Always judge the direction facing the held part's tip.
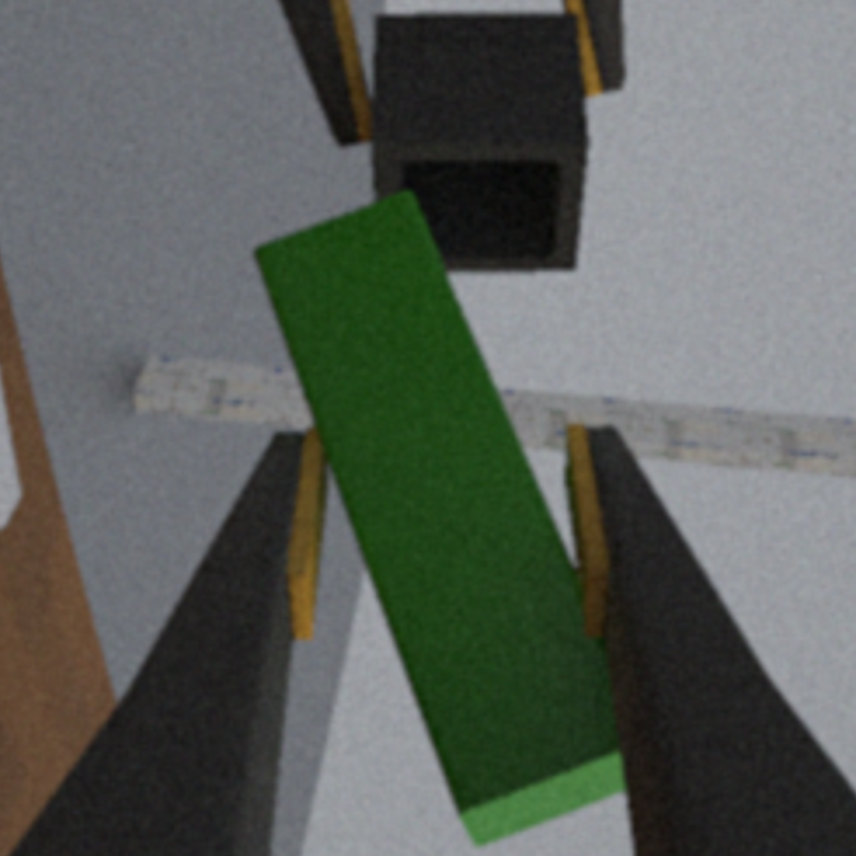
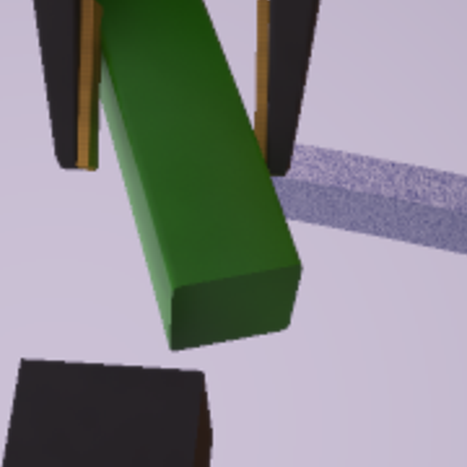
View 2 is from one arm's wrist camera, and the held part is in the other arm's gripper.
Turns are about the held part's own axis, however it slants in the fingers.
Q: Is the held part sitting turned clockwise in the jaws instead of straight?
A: yes
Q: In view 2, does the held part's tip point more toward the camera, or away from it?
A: toward
